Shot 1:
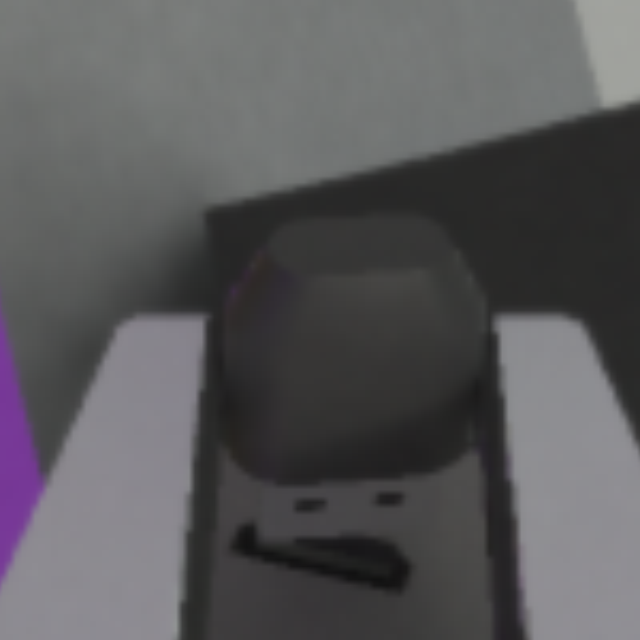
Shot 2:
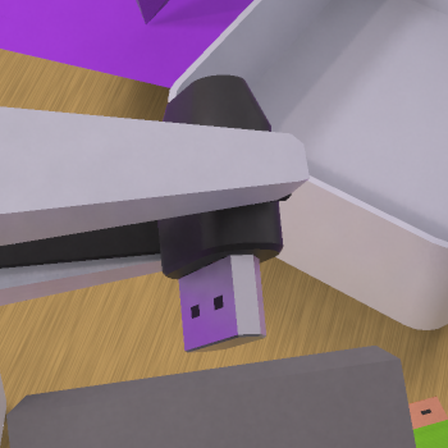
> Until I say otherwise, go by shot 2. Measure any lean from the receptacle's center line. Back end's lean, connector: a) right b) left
a
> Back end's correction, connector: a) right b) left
b
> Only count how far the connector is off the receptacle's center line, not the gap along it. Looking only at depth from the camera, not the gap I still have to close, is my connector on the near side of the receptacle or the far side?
It's on the near side.
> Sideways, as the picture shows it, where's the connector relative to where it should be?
Too far right
